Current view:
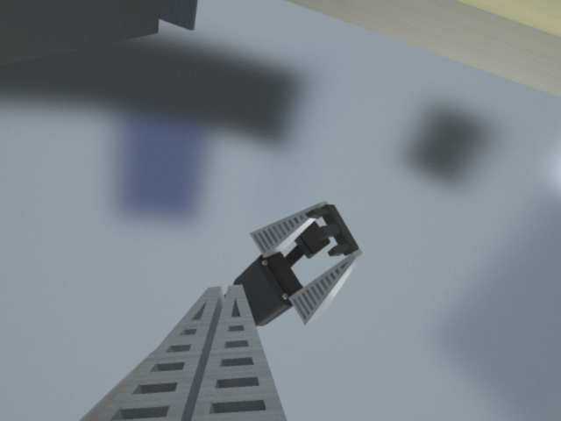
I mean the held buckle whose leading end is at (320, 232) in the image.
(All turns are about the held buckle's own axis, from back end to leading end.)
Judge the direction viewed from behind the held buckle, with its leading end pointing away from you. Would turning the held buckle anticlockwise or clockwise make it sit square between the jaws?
clockwise

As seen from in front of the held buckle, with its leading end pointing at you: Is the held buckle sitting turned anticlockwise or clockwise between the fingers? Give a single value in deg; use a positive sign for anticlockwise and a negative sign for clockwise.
-5

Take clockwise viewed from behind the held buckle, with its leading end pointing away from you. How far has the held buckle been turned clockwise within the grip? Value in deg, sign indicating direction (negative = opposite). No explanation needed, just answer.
-5
